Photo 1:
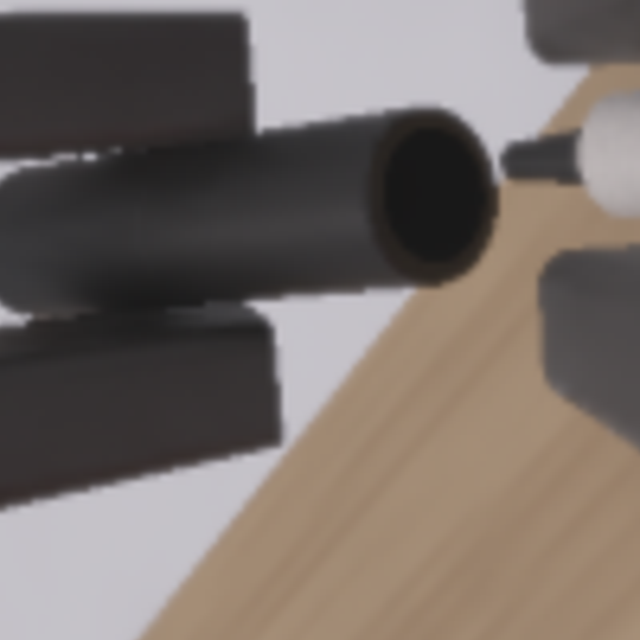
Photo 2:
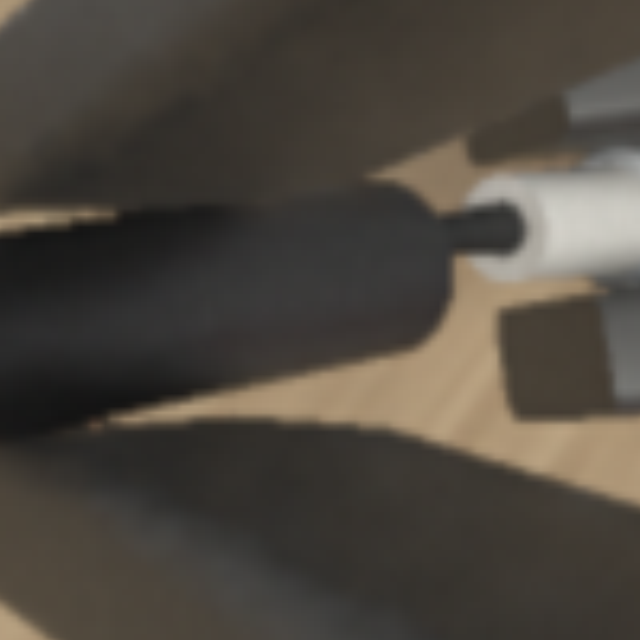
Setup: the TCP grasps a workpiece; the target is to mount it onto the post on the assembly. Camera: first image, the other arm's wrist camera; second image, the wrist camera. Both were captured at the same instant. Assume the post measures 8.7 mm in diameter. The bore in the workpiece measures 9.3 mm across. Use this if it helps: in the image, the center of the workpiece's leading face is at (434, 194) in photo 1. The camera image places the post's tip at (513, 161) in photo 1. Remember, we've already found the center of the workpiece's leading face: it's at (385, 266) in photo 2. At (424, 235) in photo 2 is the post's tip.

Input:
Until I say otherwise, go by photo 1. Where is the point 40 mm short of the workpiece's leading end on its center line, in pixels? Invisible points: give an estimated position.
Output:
(96, 234)
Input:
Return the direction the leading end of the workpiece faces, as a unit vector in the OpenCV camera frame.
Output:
[0.74, -0.15, -0.66]
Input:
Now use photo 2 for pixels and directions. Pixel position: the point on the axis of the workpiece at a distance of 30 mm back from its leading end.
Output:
(82, 320)
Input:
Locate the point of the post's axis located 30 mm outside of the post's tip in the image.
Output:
(141, 260)
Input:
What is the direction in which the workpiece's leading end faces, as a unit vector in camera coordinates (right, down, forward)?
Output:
[0.69, -0.05, 0.72]
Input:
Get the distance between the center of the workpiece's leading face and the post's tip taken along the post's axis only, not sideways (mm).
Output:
6.6 mm
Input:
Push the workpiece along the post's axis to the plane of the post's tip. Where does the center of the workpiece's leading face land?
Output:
(441, 260)
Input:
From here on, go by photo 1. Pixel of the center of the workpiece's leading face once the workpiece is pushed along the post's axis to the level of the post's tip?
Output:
(503, 191)
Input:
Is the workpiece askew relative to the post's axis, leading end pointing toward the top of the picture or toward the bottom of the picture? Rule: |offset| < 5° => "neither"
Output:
neither
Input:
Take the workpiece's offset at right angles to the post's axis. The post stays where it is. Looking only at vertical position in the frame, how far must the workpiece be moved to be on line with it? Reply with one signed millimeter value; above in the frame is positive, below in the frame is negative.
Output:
+2.0 mm
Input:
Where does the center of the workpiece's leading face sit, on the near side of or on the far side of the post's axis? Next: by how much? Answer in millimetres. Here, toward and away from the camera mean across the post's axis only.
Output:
Near side, 1.1 mm
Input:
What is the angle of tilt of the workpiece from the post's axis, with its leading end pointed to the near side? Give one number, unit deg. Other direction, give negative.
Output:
1
